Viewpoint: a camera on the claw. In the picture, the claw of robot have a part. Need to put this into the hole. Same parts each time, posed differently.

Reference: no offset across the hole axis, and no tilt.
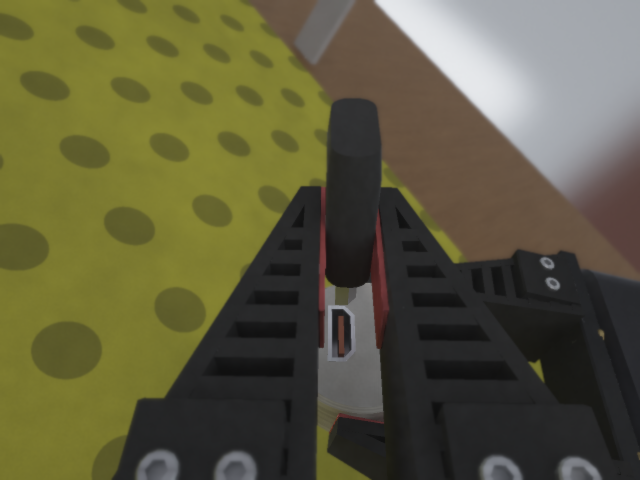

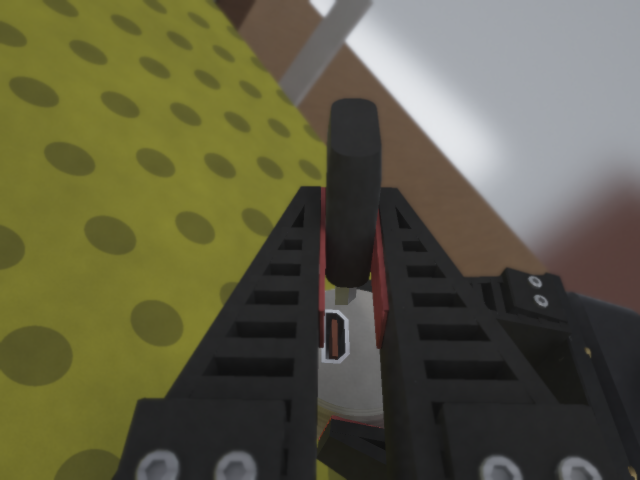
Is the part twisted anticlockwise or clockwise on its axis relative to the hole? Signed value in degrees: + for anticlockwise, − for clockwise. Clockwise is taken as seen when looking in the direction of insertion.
0
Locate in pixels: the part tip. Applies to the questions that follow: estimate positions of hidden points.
[344, 279]
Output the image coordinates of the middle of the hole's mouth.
[335, 335]
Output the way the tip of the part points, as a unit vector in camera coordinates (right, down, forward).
[0.00, 0.68, 0.73]

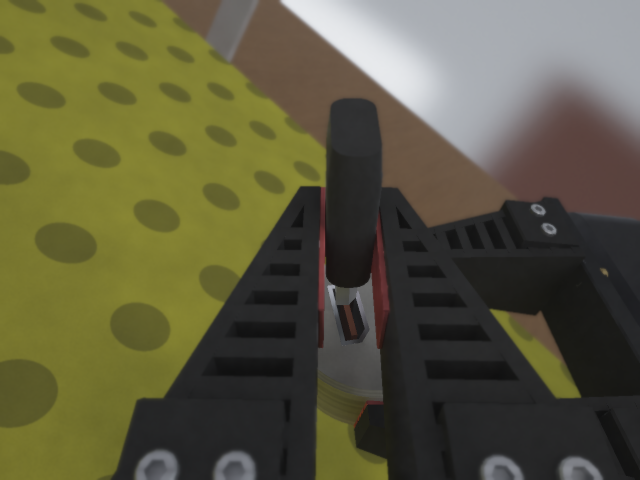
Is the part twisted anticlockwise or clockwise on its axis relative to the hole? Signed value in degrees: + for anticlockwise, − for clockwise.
-10
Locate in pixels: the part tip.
[344, 279]
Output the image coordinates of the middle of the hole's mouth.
[349, 312]
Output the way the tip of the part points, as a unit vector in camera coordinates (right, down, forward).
[0.00, 0.68, 0.73]

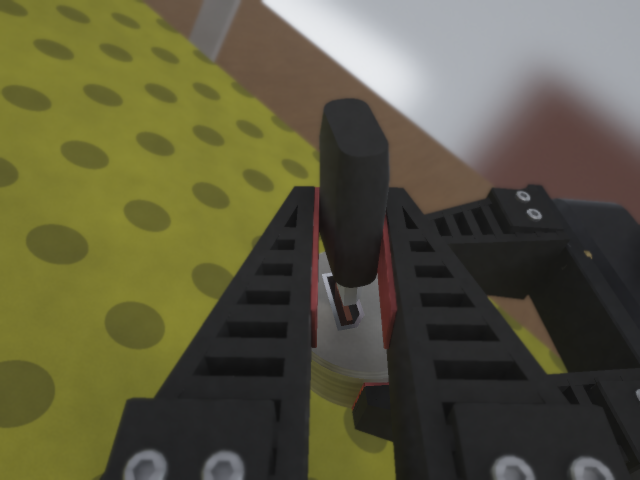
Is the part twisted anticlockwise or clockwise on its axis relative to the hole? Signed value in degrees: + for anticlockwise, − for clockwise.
0
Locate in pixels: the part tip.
[345, 279]
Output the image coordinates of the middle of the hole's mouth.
[343, 298]
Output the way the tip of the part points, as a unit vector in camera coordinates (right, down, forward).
[0.00, 0.68, 0.73]

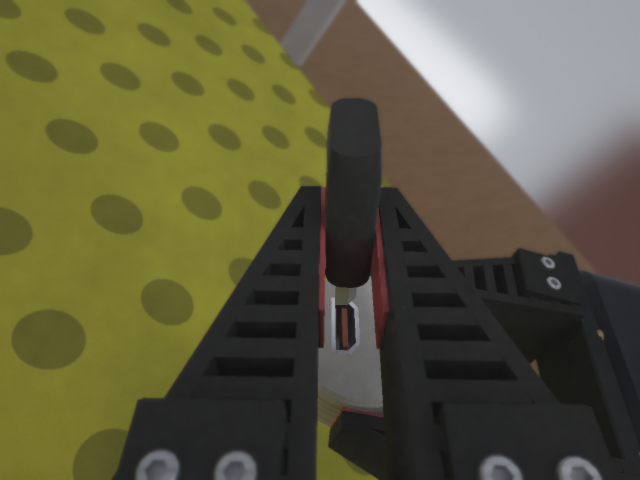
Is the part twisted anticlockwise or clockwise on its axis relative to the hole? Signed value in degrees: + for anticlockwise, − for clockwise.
0
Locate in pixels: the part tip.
[344, 279]
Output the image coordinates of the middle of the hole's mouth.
[345, 324]
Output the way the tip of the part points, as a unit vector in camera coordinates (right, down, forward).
[0.00, 0.68, 0.73]

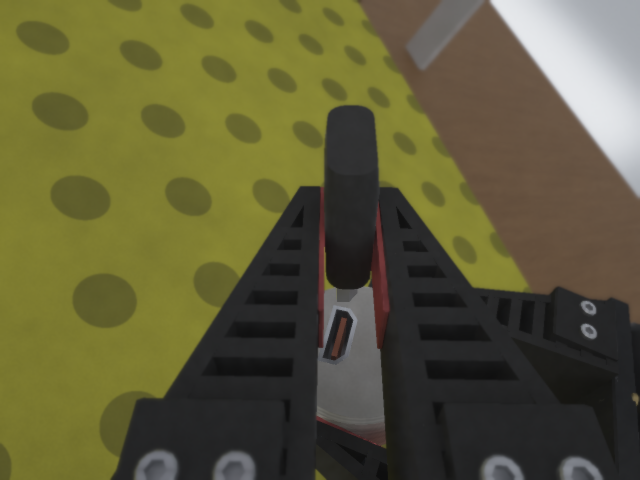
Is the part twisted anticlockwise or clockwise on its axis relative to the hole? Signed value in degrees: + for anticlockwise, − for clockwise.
14
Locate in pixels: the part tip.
[346, 275]
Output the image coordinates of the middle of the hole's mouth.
[339, 334]
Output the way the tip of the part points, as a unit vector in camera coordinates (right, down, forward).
[0.02, 0.60, 0.80]

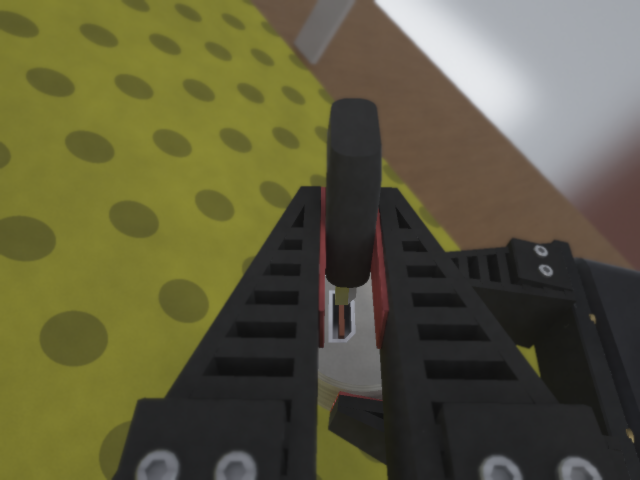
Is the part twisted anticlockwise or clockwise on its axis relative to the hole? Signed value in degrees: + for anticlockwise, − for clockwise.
0
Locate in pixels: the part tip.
[344, 279]
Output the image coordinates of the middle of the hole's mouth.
[341, 315]
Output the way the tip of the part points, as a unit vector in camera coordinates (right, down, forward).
[0.00, 0.68, 0.73]

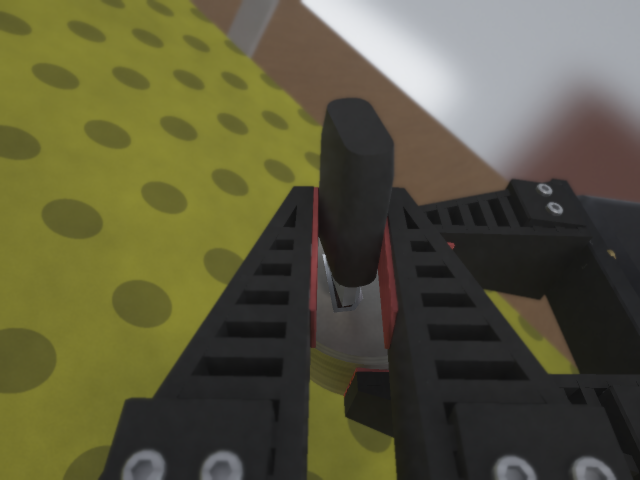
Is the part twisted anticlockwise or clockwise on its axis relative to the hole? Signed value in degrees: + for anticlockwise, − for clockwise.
7
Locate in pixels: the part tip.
[343, 280]
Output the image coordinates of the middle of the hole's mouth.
[343, 280]
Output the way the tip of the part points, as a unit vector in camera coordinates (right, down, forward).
[-0.03, 0.69, 0.72]
